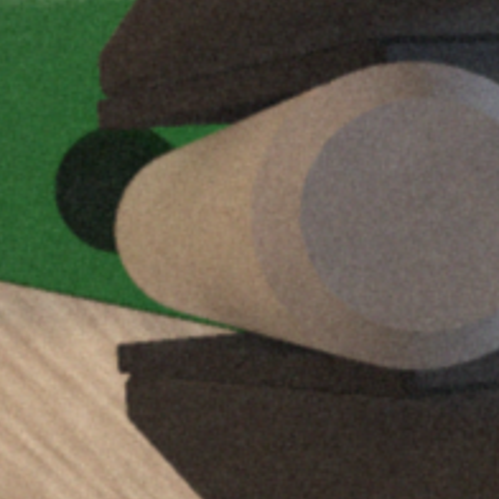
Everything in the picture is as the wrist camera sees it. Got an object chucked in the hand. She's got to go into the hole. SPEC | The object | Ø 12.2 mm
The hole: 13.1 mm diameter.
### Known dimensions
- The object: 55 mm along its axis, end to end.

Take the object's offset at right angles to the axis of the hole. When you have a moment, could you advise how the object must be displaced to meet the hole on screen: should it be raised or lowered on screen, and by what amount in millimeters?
Raised, 4 mm
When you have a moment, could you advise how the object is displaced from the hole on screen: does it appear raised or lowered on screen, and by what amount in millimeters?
Lowered, 4 mm
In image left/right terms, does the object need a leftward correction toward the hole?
Yes
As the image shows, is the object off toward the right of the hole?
Yes
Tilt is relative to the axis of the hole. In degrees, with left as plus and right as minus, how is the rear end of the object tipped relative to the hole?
-2°
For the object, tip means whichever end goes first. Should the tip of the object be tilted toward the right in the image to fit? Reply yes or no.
yes
